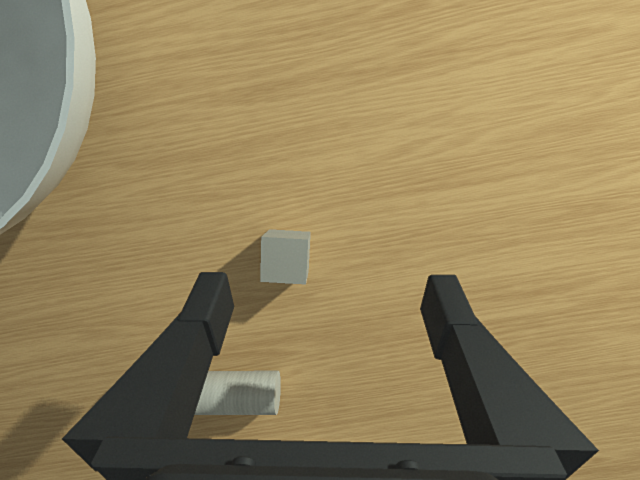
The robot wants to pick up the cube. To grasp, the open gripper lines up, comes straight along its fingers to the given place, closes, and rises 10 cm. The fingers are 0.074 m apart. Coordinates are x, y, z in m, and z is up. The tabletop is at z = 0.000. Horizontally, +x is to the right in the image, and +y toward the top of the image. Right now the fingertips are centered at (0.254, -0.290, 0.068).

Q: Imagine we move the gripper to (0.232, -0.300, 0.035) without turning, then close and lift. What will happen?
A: The fingers miss it, and close on air.
